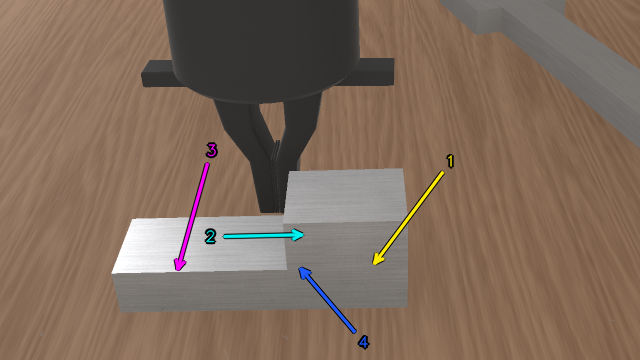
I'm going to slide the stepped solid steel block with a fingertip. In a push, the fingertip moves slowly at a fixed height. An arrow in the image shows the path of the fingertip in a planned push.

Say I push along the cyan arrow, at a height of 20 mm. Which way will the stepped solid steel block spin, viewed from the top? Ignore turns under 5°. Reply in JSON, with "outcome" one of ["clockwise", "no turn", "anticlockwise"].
{"outcome": "no turn"}
